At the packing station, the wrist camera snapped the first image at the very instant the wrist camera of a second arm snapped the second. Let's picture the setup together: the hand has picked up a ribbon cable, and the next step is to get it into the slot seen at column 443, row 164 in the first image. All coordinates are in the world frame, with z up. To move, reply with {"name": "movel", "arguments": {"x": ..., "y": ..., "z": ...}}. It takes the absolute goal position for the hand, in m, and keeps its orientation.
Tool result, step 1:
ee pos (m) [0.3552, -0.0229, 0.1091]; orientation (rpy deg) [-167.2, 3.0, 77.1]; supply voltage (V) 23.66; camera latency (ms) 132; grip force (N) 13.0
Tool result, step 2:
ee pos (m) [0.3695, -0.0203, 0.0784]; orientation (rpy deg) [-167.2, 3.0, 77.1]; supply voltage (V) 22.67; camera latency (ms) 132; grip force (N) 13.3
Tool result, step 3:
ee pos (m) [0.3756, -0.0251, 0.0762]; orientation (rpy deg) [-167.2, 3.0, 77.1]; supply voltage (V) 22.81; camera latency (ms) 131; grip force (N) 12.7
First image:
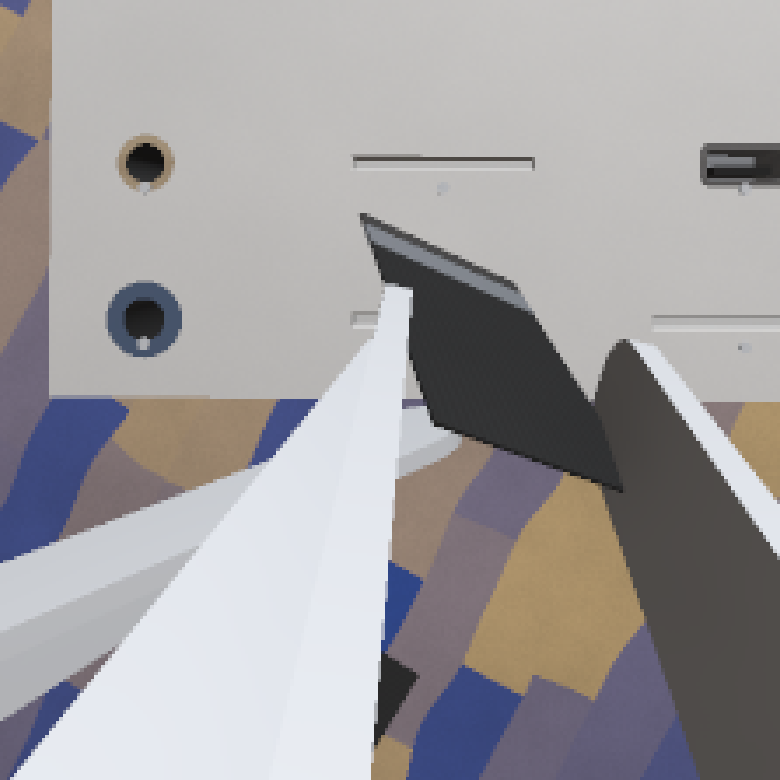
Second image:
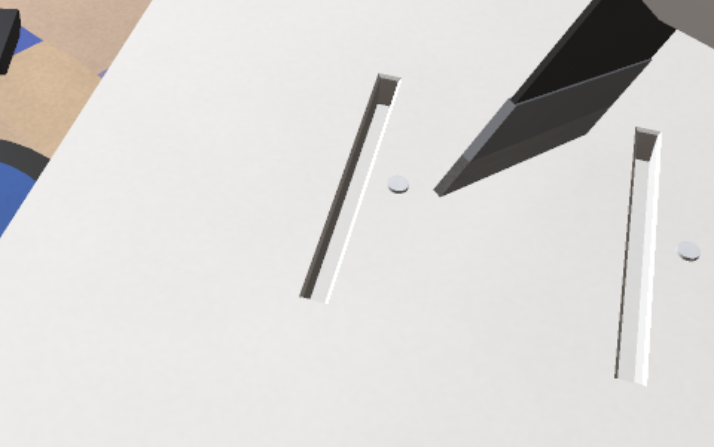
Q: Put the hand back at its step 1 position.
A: {"name": "movel", "arguments": {"x": 0.3552, "y": -0.0229, "z": 0.1091}}

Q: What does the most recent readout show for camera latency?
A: 131 ms
